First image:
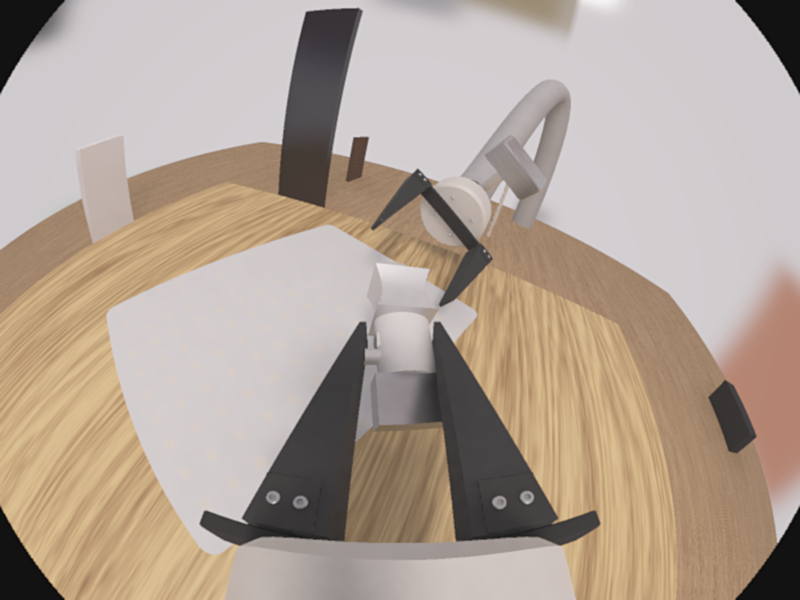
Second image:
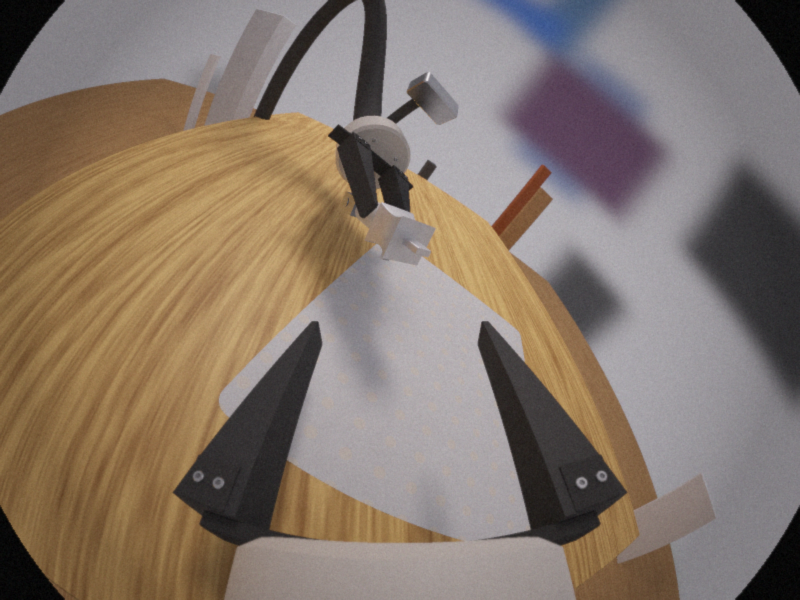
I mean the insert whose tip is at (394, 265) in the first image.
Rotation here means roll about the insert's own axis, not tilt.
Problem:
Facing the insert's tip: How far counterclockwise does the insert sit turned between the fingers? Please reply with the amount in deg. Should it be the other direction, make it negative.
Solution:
15
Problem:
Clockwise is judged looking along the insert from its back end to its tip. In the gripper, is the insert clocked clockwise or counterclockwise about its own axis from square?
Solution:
clockwise
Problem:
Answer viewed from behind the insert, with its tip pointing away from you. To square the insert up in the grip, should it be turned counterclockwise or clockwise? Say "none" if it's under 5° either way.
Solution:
counterclockwise
